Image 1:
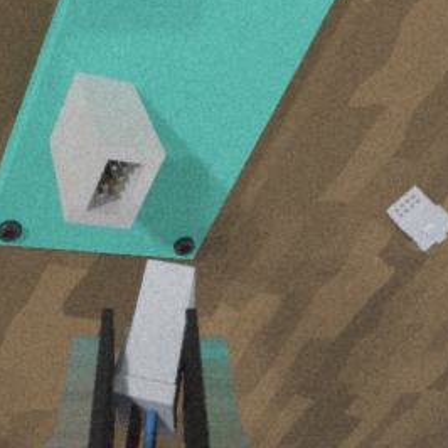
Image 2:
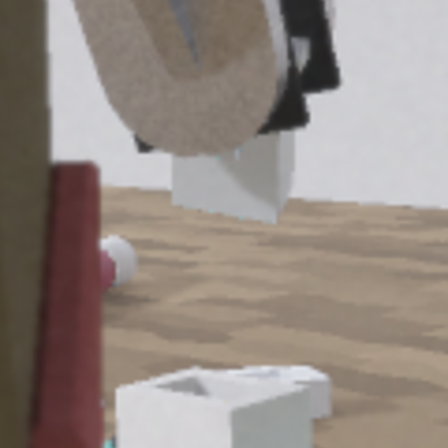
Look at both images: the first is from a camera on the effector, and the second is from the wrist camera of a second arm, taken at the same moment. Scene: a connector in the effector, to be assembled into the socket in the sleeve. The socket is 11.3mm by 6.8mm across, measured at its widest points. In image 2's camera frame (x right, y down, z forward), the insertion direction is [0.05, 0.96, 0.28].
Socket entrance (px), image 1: (115, 188)
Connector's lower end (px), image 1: (172, 281)
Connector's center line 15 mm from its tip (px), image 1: (149, 396)
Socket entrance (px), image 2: (211, 387)
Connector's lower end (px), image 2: (232, 197)
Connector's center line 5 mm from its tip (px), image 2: (233, 157)
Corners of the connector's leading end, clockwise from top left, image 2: (191, 170), (293, 188), (275, 226), (172, 206)
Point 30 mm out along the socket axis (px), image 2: (200, 91)
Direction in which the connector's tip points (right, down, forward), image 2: [0.03, 0.68, 0.73]
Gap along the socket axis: 19.1 mm
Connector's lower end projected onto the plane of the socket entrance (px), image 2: (239, 379)
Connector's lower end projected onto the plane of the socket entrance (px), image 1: (139, 190)

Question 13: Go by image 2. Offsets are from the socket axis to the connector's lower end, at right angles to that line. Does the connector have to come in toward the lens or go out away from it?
in

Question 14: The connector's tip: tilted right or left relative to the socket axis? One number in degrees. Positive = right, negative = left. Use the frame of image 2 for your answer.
-2

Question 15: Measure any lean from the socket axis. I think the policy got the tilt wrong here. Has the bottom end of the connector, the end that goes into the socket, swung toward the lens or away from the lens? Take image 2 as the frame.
away

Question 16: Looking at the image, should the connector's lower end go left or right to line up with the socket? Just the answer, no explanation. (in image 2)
Left

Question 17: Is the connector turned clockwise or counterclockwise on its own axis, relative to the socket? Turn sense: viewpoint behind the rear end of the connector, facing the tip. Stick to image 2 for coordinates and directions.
Counterclockwise

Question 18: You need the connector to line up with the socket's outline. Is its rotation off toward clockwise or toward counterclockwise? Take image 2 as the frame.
It's off toward counterclockwise.

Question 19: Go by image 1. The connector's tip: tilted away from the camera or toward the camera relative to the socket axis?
Toward

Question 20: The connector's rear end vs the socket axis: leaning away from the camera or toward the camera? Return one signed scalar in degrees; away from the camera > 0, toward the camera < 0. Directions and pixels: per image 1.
7
